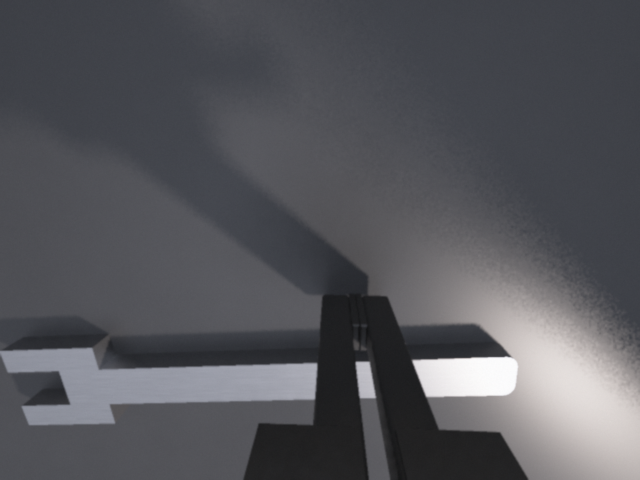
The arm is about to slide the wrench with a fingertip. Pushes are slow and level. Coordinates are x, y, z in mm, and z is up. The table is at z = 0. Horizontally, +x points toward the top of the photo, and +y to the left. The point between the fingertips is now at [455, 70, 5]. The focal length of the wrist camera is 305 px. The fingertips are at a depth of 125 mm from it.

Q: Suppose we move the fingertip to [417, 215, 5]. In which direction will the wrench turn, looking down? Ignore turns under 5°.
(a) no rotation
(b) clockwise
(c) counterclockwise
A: c
